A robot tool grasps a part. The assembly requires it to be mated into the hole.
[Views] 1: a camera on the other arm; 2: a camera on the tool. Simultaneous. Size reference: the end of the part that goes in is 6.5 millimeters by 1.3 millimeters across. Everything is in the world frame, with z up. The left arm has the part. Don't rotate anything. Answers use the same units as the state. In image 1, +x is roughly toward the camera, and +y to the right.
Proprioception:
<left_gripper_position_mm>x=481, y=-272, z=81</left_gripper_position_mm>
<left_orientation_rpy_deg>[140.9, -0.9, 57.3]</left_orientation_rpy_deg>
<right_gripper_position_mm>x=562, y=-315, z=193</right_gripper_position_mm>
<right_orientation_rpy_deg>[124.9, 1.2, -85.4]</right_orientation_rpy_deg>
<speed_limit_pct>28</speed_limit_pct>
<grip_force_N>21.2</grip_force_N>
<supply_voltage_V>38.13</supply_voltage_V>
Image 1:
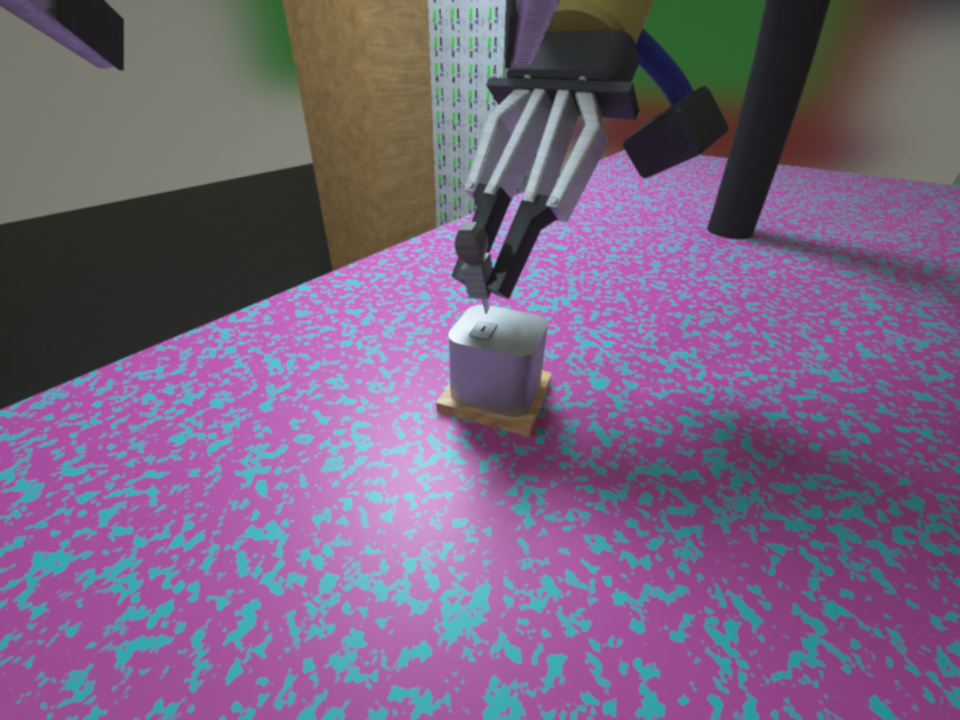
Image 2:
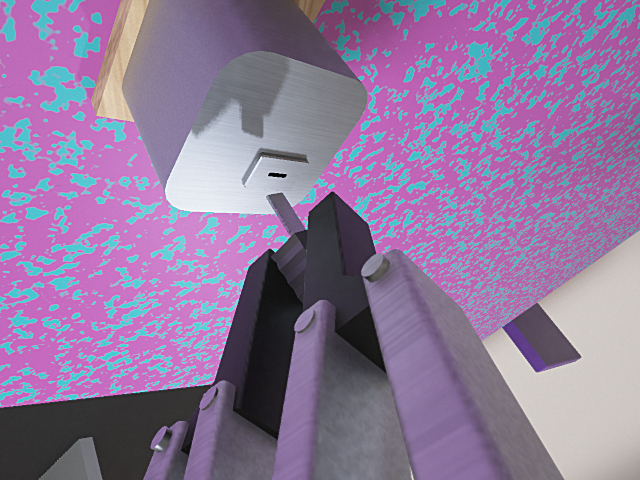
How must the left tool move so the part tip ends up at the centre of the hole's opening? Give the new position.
x=487, y=-274, z=72
